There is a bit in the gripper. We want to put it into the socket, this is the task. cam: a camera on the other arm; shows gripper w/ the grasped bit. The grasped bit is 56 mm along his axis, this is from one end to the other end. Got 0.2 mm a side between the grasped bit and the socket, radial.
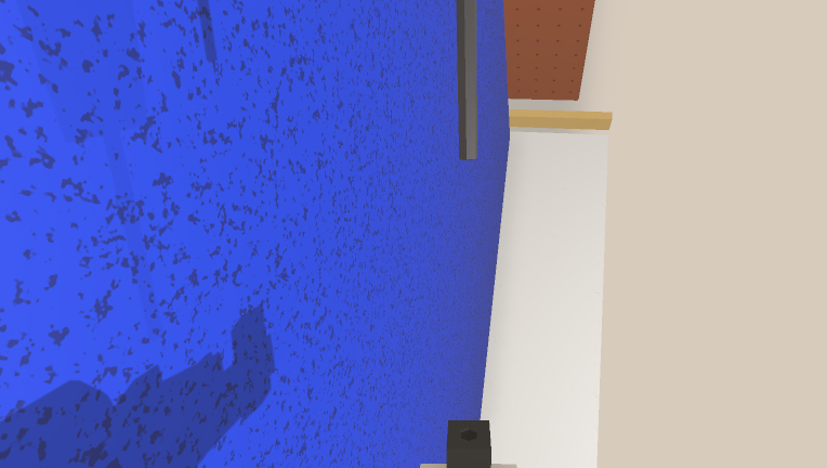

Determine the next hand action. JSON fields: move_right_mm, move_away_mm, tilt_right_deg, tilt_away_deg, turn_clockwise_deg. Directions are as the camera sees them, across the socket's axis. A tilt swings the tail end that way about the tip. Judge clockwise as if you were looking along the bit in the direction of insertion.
{"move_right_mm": 0.0, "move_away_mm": 2.1, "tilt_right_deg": 1, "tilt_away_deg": 4, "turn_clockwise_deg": -11}
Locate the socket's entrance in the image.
[468, 434]
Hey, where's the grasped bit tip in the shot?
[468, 159]
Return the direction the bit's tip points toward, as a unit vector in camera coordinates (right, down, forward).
[0.02, 0.94, 0.35]
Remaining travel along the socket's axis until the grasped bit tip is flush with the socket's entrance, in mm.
55.8 mm
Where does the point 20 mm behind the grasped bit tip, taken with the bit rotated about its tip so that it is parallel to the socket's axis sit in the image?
[468, 30]
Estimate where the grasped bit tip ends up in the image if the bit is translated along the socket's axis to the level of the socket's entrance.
[468, 440]
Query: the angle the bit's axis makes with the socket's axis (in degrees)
4.0°
